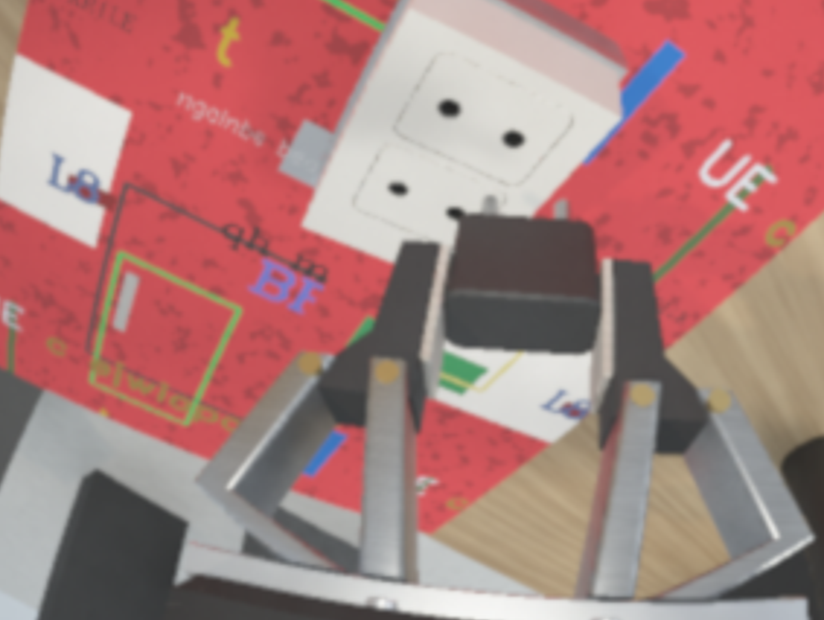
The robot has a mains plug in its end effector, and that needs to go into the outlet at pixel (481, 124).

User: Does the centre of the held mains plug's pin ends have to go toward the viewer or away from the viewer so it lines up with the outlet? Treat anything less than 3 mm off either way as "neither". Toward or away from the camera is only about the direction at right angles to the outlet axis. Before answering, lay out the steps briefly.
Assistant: Tip at (526, 202), outlet at (481, 124)
Gap along the axis ≈ 13.3 mm
Pushed straight in, it lands at (529, 168)
Its miss has a component of 38.4 px away from the viewer
Scale that way ≈ 2.79 px/mm
Offset = 38.4 / 2.79 = 13.8 mm
So: Toward
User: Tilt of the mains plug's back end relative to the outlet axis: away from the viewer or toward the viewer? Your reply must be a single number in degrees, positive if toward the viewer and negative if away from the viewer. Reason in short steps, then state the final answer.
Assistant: If it were straight, the mains plug would be seen about 46° from end-on
It's seen about 34° from end-on
Its back end leans 46 - 34 = 12° toward the viewer, so its tip points away from the viewer
So: 12
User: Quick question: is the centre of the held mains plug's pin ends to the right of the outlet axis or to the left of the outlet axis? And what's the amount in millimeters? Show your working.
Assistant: Tip at (526, 202), outlet at (481, 124)
Gap along the axis ≈ 13.3 mm
Pushed straight in, it lands at (529, 168)
Its miss has a component of 52.8 px to the right
Scale that way ≈ 3.73 px/mm
Offset = 52.8 / 3.73 = 14.2 mm
So: 14.2 mm right
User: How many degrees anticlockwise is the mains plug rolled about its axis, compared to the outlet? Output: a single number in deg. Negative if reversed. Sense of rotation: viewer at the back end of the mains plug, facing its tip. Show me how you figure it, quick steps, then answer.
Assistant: Across its tip, its midline runs from (482, 200) to (570, 206)
Matched to the outlet, that would run from (488, 183) to (563, 222)
So it's rolled about 28° anticlockwise
So: 28
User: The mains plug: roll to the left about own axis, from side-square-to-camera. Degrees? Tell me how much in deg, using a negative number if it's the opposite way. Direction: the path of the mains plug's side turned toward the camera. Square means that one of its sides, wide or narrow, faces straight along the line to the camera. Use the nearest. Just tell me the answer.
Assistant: -2
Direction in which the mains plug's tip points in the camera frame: [0.03, -0.65, 0.76]
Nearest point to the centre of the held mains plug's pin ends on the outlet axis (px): (476, 157)
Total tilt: 12°
